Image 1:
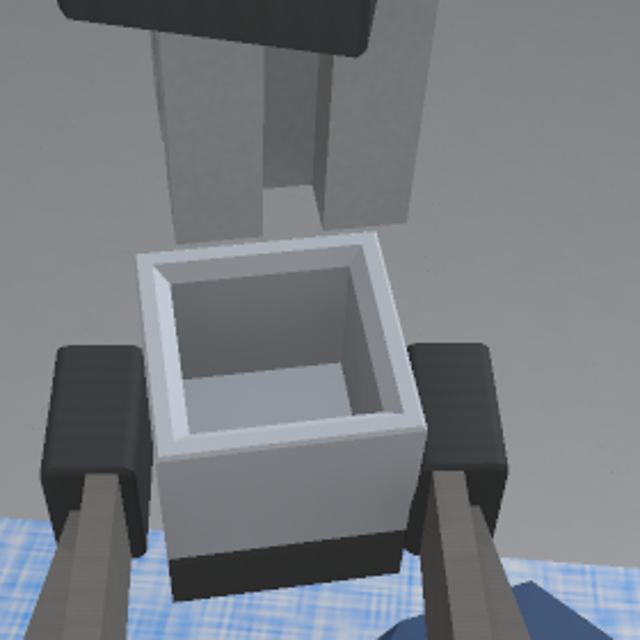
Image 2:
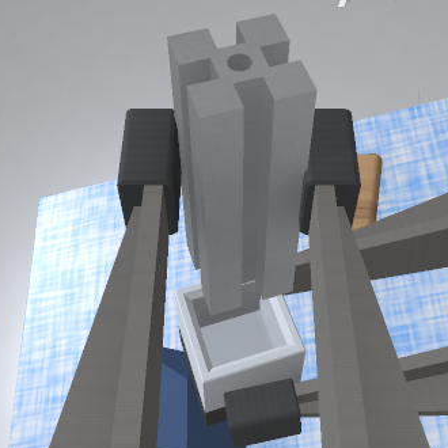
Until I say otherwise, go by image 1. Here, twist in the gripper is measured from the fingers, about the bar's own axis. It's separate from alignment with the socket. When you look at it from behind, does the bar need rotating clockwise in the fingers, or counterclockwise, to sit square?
clockwise

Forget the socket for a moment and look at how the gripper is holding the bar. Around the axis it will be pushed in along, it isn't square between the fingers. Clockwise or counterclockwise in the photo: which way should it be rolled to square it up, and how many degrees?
clockwise, 18 degrees
